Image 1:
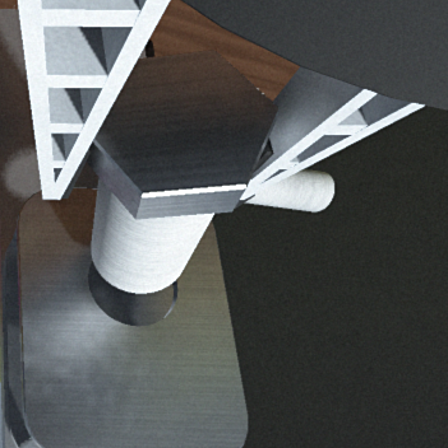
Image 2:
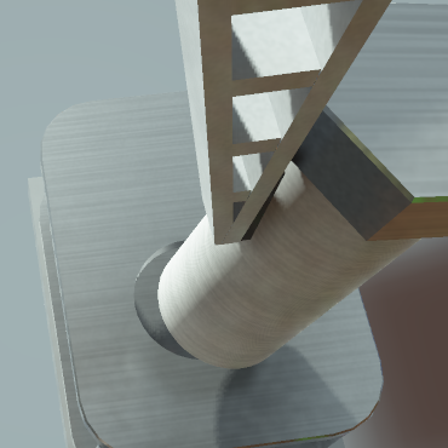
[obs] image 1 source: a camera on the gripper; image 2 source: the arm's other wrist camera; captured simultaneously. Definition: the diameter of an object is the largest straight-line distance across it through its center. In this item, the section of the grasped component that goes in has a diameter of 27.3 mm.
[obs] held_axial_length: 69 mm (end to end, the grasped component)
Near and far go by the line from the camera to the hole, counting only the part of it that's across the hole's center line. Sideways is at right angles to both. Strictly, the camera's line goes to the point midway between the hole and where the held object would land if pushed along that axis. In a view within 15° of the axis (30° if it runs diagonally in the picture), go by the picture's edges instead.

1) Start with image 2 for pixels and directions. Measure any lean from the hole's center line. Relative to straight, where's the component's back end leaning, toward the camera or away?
It's leaning away from the camera.
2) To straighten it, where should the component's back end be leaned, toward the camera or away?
It should be leaned toward the camera.
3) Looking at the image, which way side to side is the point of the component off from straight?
Left
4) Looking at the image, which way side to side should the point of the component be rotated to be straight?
Right
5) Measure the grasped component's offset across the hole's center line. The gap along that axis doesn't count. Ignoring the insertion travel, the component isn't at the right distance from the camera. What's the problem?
It's too close to the camera.
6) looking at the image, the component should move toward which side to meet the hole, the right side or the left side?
the left side
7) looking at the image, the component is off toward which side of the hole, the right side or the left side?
the right side
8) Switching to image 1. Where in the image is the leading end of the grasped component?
[138, 249]
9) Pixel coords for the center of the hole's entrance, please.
[132, 282]
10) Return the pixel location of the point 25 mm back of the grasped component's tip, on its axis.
[149, 214]
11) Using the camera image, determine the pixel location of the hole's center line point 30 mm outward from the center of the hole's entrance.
[169, 246]
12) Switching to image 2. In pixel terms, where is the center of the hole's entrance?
[198, 297]
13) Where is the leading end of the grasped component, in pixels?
[222, 304]
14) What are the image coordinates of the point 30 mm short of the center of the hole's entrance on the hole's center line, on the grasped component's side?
[226, 236]
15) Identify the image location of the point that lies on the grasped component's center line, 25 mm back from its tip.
[279, 247]
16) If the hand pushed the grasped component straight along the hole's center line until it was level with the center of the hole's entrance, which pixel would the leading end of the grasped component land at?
[211, 324]
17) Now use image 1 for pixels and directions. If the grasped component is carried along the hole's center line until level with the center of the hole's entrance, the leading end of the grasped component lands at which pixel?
[125, 263]
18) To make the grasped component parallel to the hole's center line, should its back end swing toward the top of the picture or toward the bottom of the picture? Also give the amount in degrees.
0°
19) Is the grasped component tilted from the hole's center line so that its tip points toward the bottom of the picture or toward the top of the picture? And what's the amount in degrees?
0°
